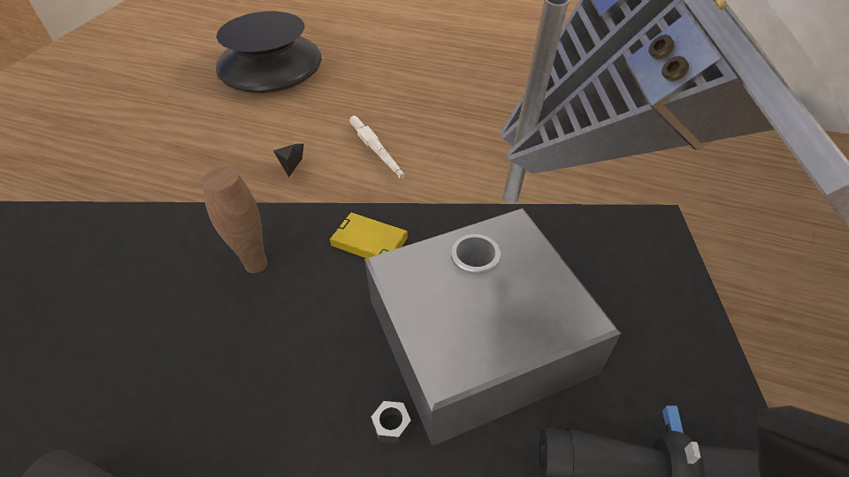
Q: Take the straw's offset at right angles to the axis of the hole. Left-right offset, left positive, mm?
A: -10.7 mm

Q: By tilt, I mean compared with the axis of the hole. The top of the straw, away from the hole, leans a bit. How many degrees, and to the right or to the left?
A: 2° to the right

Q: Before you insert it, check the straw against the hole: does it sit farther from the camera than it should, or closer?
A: Farther

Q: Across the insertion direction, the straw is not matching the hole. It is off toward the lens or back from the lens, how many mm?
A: Back from the lens, 7.1 mm.

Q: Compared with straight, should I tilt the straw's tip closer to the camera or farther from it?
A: Closer to the camera.

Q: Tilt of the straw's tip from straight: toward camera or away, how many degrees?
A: Away, 8°
